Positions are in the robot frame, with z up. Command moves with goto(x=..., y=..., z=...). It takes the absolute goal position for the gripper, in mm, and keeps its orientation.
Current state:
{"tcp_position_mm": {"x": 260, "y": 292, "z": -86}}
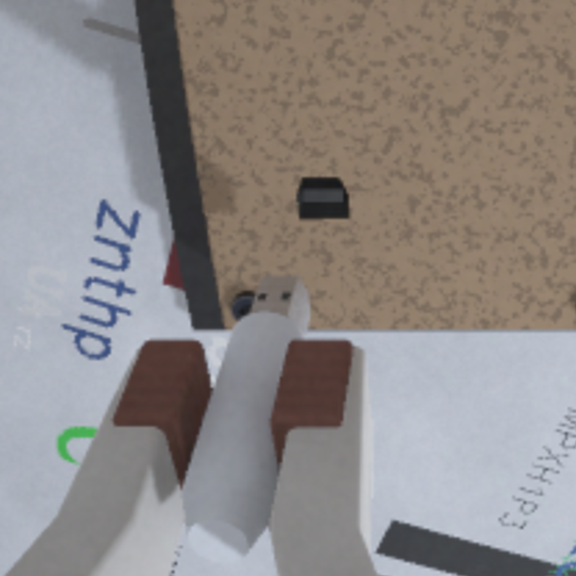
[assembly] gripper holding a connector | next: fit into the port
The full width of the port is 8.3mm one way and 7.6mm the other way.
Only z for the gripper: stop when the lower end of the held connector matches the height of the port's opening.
goto(x=260, y=292, z=-99)
